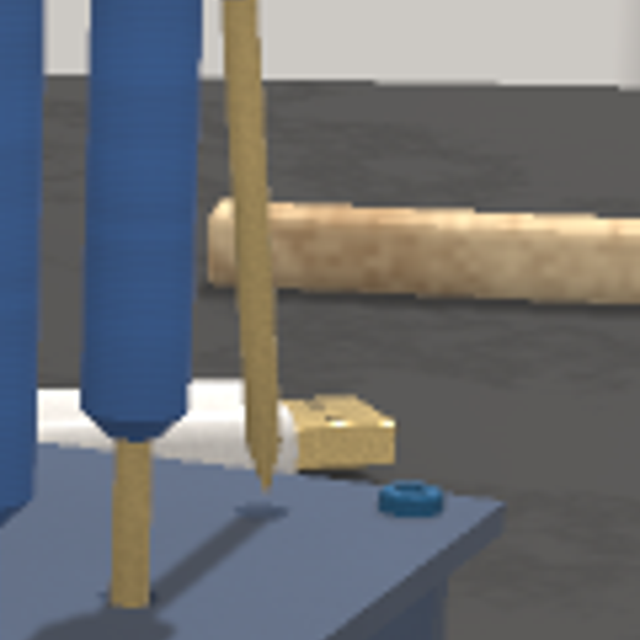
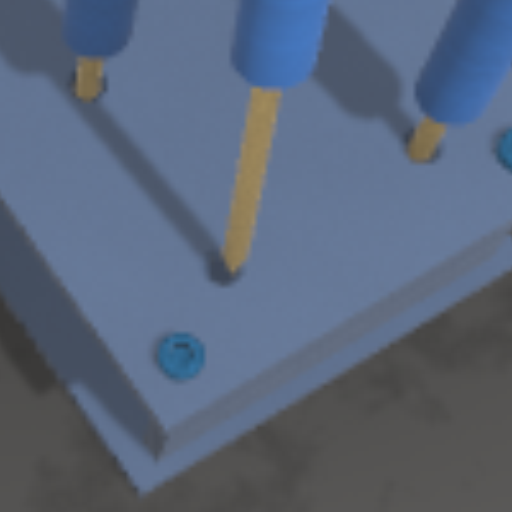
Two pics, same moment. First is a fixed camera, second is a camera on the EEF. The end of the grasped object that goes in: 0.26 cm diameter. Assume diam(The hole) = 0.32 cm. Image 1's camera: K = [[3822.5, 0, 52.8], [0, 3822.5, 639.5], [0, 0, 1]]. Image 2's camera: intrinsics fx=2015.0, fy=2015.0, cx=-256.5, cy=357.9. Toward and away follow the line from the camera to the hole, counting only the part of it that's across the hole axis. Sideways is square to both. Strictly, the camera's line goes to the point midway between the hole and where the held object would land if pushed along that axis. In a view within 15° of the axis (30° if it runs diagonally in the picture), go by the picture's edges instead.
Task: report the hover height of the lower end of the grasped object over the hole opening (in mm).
1
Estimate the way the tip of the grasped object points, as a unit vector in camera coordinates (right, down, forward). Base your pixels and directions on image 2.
[0.12, 0.44, 0.89]
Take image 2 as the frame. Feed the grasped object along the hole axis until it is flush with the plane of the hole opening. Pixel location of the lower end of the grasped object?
[230, 275]
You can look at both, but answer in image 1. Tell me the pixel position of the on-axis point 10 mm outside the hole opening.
[267, 377]
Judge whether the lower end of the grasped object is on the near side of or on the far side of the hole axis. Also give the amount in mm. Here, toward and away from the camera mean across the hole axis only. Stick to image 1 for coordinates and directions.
1 mm to the far side
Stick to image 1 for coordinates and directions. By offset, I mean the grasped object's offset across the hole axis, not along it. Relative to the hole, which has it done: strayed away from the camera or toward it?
away
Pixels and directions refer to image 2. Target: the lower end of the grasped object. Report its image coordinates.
[232, 271]
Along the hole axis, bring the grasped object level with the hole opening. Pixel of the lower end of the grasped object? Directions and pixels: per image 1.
[266, 508]
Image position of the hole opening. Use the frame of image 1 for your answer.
[261, 512]
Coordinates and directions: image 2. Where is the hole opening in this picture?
[222, 266]
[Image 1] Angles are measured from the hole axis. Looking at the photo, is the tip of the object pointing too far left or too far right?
It's pointing too far right.
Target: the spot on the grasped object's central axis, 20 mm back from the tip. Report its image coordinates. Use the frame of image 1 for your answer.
[252, 227]
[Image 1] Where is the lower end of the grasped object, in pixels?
[266, 491]
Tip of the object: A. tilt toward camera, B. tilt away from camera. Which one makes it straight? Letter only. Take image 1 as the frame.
A
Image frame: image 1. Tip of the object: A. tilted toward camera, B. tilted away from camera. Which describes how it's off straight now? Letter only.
B
